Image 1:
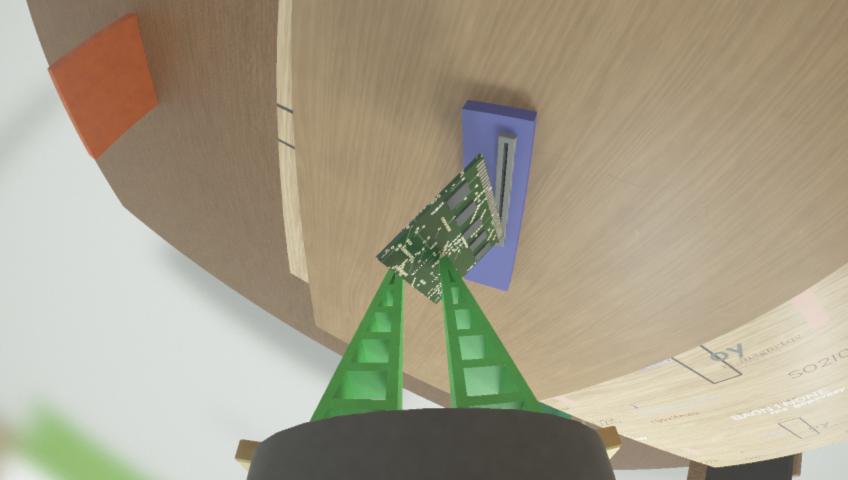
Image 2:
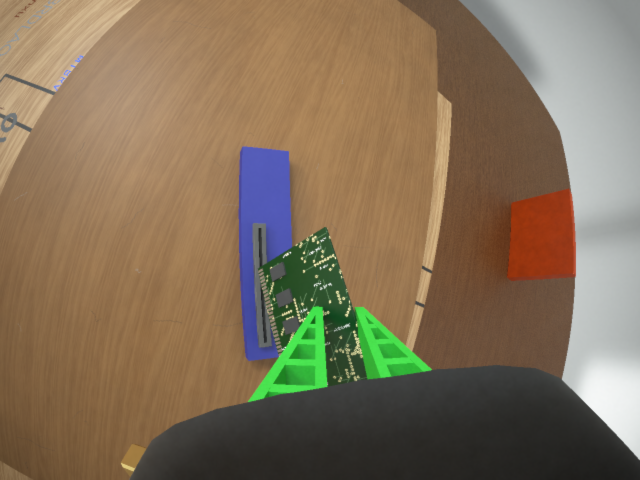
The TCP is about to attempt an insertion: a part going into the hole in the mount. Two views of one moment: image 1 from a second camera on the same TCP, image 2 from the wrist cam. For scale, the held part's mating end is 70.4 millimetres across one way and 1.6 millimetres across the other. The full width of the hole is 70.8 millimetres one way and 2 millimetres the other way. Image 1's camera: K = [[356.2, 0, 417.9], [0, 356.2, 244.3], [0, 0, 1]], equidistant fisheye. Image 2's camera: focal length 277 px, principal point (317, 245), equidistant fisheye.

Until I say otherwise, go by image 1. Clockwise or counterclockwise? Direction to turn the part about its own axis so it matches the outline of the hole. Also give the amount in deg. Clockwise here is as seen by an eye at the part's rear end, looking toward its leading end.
0°
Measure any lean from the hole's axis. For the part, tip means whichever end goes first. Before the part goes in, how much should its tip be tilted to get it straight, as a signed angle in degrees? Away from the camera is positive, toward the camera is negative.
+27°
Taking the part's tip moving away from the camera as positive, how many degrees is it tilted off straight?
-27°
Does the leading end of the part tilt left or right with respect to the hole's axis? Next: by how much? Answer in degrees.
22° right
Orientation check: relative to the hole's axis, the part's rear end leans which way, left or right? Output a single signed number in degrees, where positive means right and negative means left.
-22
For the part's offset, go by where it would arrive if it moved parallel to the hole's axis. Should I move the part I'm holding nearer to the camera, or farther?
I should move it farther.
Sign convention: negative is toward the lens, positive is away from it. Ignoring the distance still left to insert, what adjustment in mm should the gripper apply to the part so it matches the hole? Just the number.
23.1
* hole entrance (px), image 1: (501, 199)
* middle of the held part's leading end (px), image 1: (494, 202)
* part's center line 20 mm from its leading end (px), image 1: (462, 235)
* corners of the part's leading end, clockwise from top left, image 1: (480, 155), (484, 157), (503, 233), (501, 232)
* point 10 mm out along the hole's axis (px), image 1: (496, 212)
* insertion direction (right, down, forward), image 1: [0.40, -0.74, 0.54]
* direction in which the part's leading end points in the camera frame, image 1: [0.70, -0.71, 0.04]
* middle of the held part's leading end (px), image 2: (273, 331)
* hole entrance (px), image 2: (262, 285)
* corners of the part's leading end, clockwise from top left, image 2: (257, 271), (260, 271), (291, 393), (289, 394)
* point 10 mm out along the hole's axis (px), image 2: (266, 286)
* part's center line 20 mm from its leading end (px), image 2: (300, 320)
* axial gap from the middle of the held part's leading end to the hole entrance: 26.2 mm
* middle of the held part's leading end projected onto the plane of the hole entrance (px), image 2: (260, 323)
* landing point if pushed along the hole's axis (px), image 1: (508, 165)
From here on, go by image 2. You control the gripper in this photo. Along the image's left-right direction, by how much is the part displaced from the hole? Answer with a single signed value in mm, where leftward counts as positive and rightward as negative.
+0.8 mm
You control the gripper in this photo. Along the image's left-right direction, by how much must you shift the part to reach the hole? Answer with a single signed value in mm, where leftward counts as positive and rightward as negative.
-0.8 mm
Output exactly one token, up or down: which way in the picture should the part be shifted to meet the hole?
up
